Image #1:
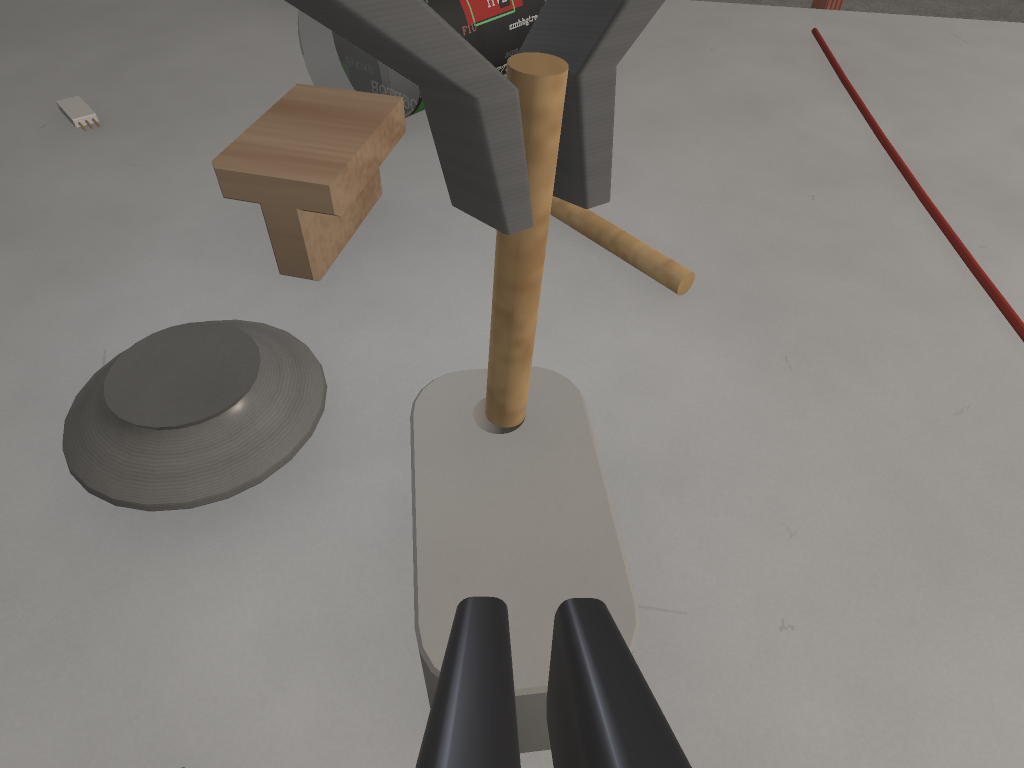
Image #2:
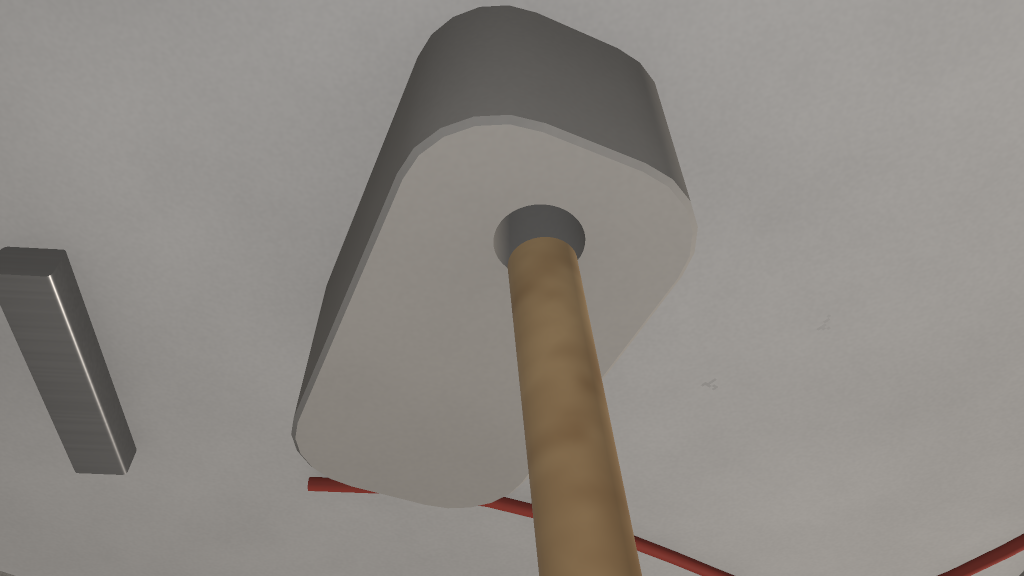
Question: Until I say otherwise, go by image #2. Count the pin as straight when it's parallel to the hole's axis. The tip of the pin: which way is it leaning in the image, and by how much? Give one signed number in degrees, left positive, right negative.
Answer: 3°
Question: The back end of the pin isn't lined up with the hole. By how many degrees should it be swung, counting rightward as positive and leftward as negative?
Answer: -3°
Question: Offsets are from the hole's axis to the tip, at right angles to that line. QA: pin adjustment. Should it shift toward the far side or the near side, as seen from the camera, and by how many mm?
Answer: Near side, 1.7 mm
